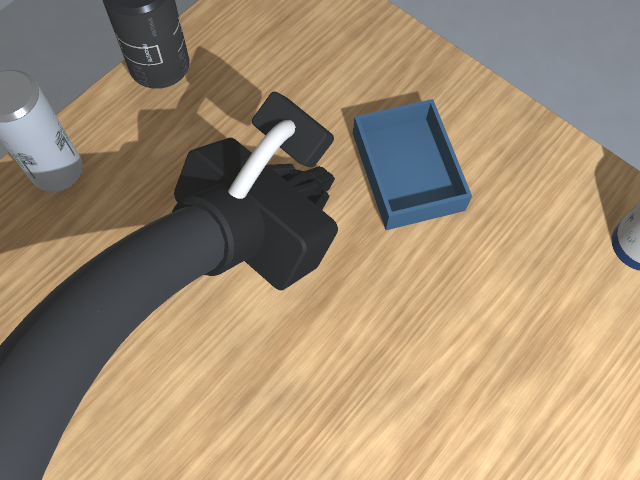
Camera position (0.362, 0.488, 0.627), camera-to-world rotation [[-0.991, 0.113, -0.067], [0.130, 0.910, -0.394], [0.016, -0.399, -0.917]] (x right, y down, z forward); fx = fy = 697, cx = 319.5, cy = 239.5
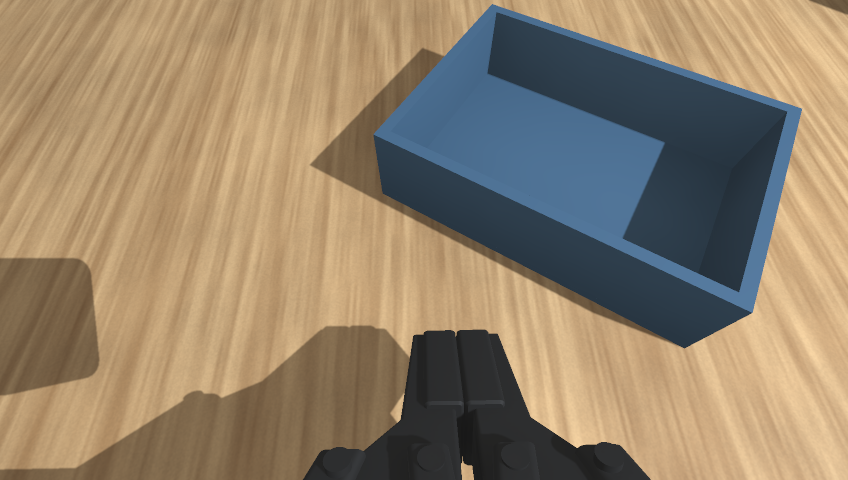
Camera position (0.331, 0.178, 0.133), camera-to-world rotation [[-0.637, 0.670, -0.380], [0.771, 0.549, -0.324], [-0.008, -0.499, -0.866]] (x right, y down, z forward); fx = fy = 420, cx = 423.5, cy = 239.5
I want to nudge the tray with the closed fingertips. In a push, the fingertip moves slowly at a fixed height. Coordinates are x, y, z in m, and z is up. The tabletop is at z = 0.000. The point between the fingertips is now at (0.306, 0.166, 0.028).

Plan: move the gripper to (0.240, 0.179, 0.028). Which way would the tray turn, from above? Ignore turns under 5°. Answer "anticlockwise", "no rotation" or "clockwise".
anticlockwise

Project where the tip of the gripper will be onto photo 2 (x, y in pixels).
(626, 214)

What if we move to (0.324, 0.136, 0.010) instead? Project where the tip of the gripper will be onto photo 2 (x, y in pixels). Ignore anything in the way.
(332, 357)

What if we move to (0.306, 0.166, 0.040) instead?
(458, 344)

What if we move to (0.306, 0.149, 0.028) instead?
(402, 316)

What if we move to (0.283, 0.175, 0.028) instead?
(536, 311)

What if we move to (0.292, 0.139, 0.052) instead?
(402, 211)

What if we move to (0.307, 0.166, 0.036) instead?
(454, 352)
